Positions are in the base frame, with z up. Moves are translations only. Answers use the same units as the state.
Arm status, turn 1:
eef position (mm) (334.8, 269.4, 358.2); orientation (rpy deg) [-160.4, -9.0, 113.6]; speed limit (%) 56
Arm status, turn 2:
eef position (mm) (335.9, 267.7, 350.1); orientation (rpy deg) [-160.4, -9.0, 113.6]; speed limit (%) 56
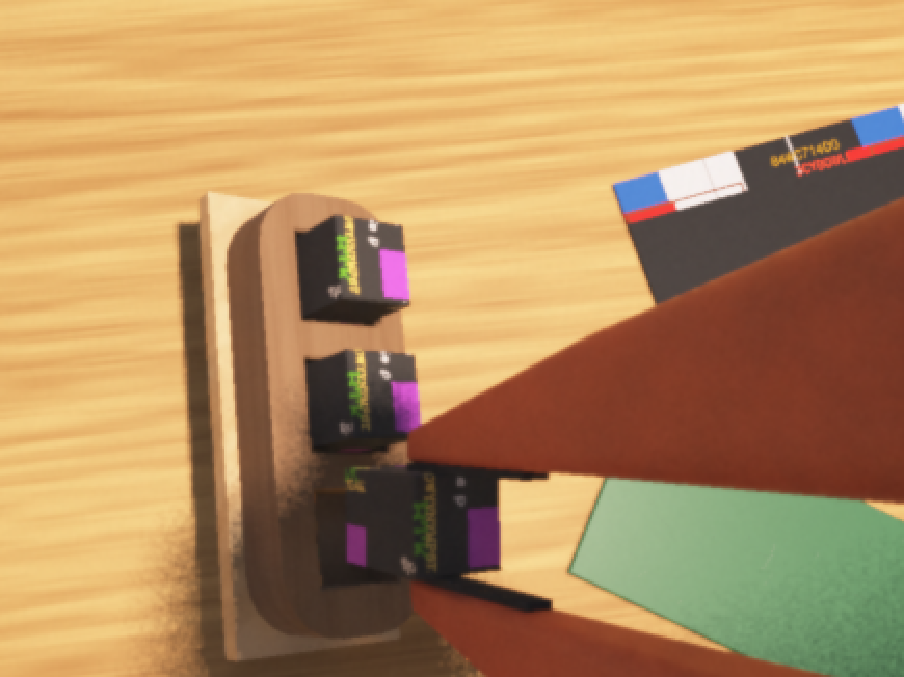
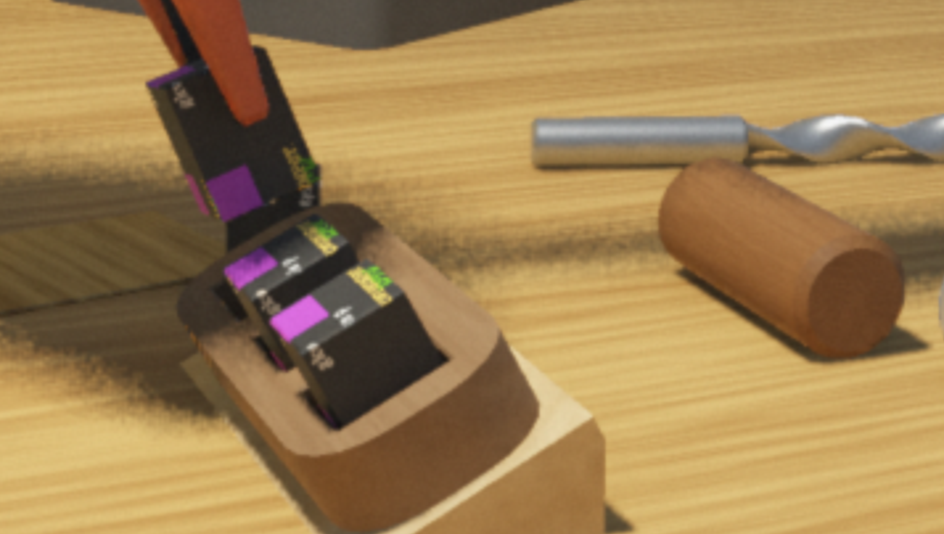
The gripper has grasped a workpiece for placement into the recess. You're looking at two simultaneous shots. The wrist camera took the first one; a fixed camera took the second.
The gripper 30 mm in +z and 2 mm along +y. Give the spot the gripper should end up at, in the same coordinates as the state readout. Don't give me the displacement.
(335.9, 269.7, 380.1)
